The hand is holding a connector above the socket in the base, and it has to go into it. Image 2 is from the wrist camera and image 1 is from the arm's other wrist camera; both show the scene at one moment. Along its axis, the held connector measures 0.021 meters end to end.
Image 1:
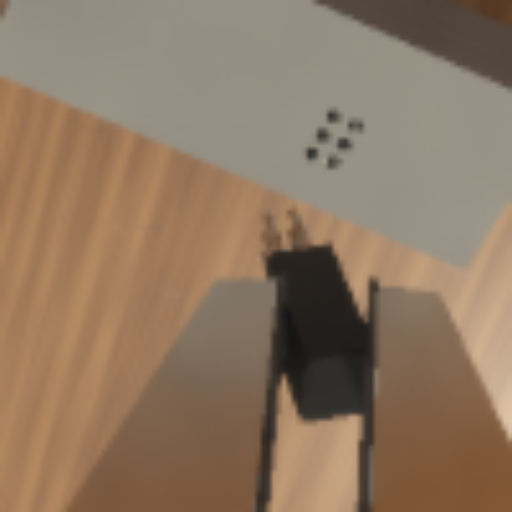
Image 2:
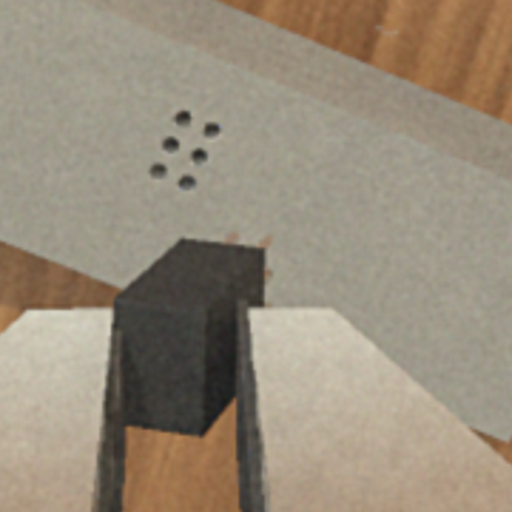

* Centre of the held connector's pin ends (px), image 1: (278, 233)
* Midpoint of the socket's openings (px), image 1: (333, 140)
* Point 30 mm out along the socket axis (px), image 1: (330, 312)
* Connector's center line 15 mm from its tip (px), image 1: (320, 343)
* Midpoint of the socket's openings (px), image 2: (184, 151)
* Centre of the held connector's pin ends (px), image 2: (250, 272)
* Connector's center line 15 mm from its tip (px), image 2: (185, 340)
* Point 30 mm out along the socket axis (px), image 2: (173, 322)
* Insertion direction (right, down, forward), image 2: [0.03, -0.39, 0.92]
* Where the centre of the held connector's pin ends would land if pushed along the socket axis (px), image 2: (248, 167)
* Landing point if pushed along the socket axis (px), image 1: (284, 127)
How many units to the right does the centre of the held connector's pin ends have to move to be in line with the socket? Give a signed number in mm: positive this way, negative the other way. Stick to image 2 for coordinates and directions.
-5.2
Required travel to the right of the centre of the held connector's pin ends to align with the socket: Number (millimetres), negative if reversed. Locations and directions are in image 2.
-5.2
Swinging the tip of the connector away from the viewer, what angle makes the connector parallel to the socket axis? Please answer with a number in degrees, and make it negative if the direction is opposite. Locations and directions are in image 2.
-8
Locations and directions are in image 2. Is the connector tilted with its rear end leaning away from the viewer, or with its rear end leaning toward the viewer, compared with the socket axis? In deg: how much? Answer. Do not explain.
Toward, 8°
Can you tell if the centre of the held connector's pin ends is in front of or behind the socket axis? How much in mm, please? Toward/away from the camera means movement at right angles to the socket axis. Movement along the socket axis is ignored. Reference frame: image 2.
Behind, 1.2 mm
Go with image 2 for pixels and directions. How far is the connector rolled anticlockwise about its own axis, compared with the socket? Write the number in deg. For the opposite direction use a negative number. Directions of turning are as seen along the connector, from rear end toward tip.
+24
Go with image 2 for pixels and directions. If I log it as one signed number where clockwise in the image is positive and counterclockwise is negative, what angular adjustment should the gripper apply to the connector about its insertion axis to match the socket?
24°
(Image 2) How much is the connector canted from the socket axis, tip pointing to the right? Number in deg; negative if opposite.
+17
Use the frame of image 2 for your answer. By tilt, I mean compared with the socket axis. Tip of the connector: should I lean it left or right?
Left.
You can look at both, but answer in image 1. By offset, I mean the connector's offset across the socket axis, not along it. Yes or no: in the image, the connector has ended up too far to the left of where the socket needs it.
Yes
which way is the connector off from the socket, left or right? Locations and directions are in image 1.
left
